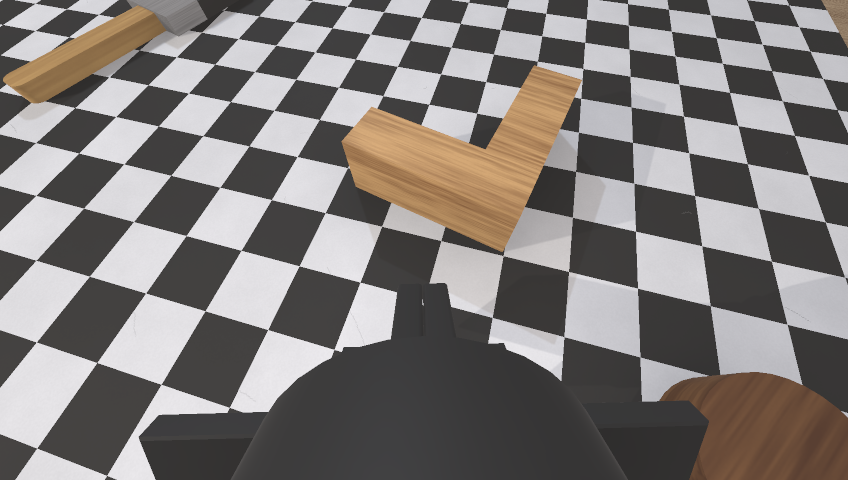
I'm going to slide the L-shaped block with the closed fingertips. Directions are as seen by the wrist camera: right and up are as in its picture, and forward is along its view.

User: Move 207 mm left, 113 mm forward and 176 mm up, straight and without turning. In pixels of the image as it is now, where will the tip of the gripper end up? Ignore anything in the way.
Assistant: (136, 32)

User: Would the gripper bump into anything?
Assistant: Yes.

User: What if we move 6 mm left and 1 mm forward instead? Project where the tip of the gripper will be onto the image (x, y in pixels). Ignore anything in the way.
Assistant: (407, 309)

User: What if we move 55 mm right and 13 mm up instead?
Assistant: (572, 275)

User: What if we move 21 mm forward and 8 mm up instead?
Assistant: (423, 280)
